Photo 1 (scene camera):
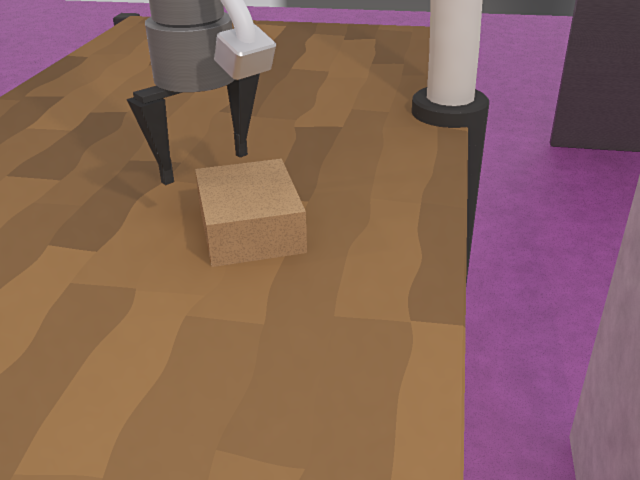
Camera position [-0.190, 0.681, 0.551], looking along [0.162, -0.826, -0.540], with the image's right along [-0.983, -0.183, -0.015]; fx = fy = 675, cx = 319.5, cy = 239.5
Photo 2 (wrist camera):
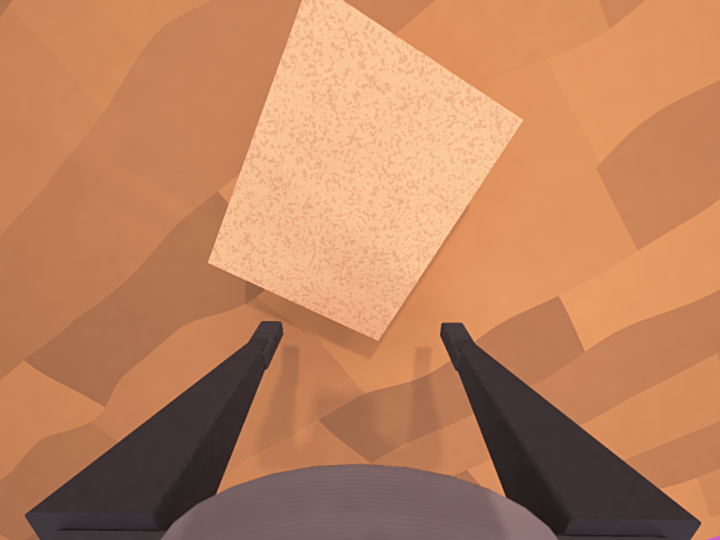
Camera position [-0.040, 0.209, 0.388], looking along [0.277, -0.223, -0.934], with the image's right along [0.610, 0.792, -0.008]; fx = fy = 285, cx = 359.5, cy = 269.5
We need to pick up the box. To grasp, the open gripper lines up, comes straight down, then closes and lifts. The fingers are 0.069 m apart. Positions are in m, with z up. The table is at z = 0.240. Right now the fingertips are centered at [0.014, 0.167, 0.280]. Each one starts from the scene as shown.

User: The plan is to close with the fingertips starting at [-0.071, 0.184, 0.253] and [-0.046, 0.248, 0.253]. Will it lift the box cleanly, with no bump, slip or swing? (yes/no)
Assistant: no

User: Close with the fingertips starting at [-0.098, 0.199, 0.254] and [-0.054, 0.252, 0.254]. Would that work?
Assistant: No
